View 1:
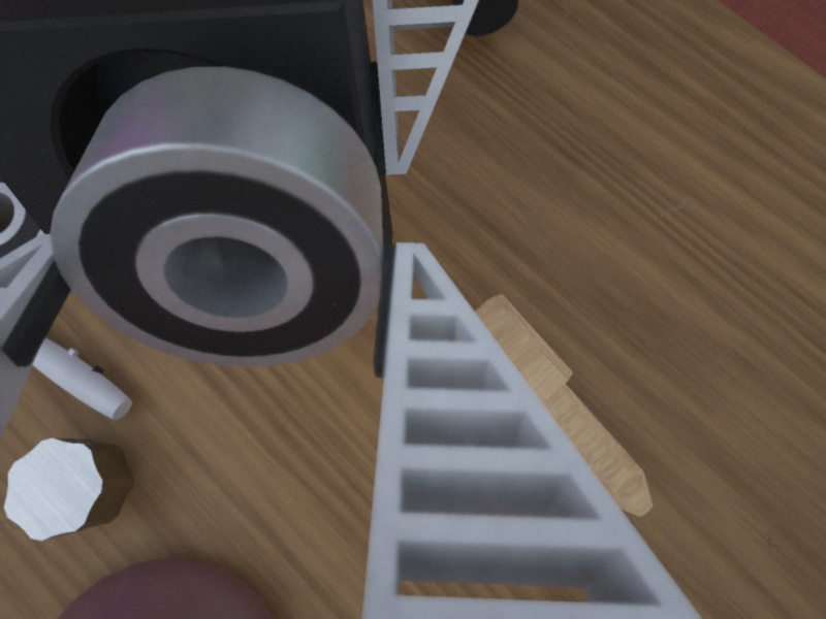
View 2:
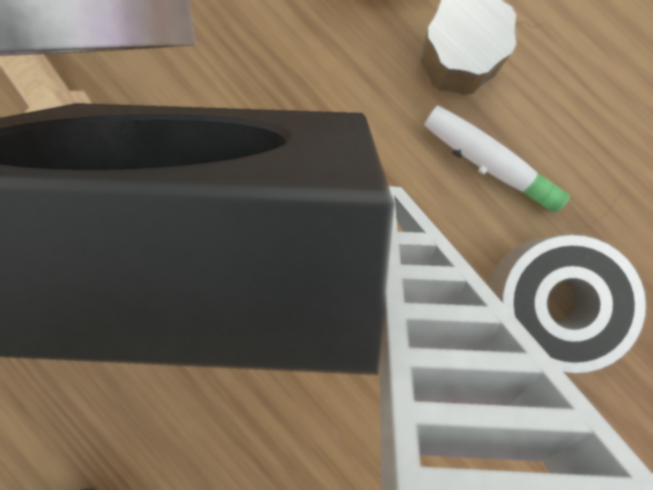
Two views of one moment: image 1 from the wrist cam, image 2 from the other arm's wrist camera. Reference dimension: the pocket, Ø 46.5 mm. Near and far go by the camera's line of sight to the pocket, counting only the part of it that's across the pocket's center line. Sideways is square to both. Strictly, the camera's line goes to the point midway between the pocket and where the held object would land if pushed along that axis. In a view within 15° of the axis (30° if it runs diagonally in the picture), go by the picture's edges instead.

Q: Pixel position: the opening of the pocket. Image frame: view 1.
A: (193, 175)

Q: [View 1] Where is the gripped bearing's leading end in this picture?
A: (244, 199)

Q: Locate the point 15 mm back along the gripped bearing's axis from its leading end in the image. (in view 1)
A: (230, 263)

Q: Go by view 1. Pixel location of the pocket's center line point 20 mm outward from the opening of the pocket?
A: (162, 251)

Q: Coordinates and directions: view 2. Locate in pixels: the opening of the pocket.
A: (144, 133)

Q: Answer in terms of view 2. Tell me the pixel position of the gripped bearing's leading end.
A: (34, 52)

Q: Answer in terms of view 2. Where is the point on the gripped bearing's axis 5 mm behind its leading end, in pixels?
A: (23, 14)

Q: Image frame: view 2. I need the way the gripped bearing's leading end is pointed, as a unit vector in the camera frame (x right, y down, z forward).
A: [0.05, 0.91, 0.40]

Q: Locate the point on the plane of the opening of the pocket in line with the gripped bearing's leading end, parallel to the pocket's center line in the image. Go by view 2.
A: (51, 134)

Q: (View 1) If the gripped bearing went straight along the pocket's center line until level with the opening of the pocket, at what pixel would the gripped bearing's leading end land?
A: (257, 156)

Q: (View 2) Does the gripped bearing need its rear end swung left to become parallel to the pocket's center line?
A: no

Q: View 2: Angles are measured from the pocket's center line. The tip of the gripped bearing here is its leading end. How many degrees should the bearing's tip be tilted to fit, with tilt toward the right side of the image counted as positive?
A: -4°

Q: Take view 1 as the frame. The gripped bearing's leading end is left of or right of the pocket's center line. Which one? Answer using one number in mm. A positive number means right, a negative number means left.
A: +9.1

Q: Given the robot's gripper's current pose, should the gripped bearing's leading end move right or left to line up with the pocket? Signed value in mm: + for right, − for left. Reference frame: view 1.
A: -9.1

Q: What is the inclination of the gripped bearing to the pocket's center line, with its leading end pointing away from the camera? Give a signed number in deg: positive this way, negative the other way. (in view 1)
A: +3
